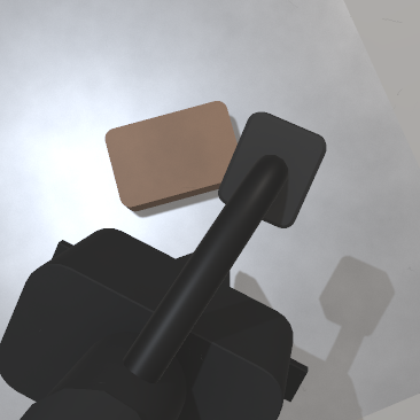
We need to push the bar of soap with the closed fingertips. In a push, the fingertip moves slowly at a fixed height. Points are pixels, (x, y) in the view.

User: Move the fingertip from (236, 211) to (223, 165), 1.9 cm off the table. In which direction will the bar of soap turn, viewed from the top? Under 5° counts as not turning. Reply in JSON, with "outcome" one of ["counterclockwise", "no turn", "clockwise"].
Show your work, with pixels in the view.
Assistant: In the view, it goes mostly up.
The center of mass is at (175, 157).
The push's line passes right of the center of mass.
Pushing up, right of the center of mass, turns it counterclockwise.
Answer: {"outcome": "counterclockwise"}
